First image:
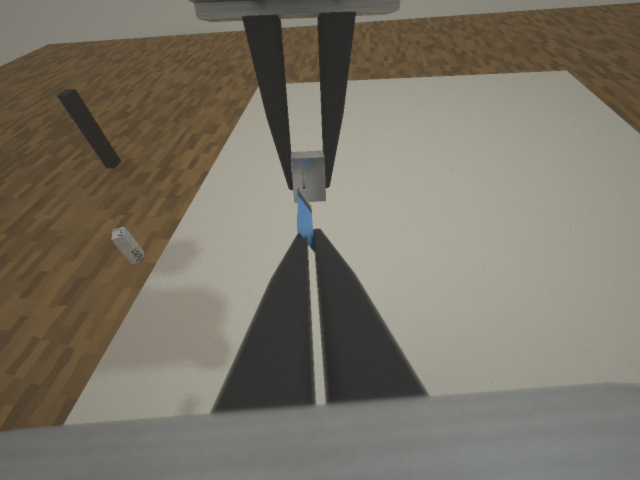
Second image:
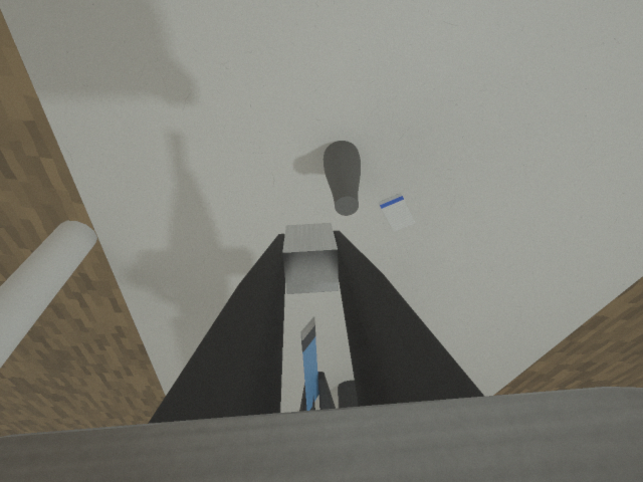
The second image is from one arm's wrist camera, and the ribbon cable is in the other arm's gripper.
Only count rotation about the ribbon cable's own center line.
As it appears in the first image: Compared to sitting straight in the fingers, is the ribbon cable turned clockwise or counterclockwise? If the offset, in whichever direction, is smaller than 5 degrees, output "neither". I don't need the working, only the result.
Counterclockwise
